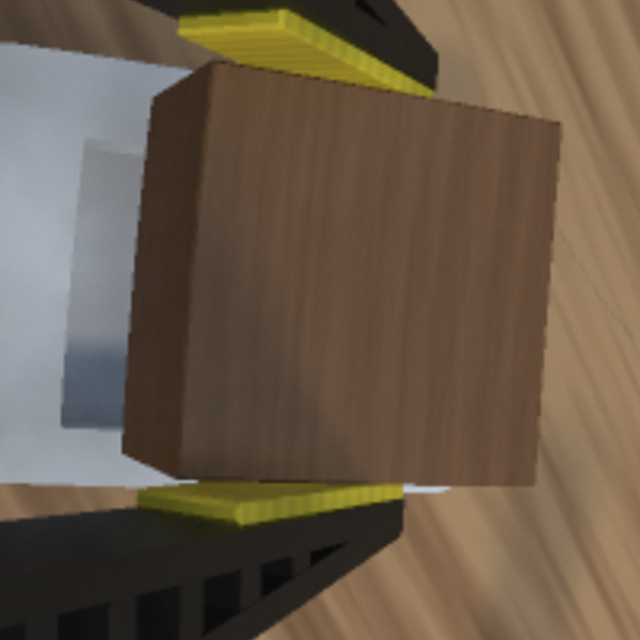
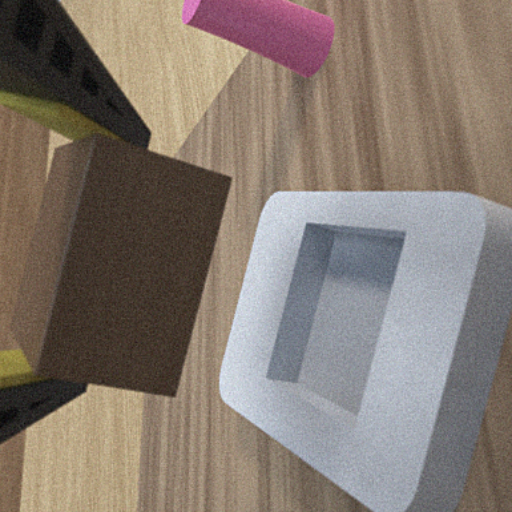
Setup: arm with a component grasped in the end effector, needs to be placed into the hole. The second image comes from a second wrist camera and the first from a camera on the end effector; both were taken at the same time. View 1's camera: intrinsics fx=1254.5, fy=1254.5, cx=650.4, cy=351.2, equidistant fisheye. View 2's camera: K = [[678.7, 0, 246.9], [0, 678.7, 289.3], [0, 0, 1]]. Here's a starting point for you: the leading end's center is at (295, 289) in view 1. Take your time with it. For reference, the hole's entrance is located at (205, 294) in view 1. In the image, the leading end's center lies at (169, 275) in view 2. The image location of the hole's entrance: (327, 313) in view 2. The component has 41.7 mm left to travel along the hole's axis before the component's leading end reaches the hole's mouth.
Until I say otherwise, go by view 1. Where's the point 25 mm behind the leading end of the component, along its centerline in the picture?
(375, 286)
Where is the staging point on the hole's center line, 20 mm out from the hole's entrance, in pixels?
(243, 292)
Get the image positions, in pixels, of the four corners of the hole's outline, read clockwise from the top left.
(84, 138), (343, 173), (322, 439), (60, 427)
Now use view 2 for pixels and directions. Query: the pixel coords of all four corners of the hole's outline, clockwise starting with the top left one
(306, 222), (407, 231), (354, 428), (265, 377)
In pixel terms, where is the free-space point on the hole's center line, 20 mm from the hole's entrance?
(256, 296)
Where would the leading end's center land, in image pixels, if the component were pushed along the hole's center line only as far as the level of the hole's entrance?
(327, 313)
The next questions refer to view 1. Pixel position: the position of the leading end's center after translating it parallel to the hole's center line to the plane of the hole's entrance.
(205, 294)
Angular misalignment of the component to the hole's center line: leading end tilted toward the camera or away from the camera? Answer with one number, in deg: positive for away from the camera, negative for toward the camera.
0
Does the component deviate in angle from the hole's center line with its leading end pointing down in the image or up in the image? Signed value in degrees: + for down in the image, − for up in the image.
0
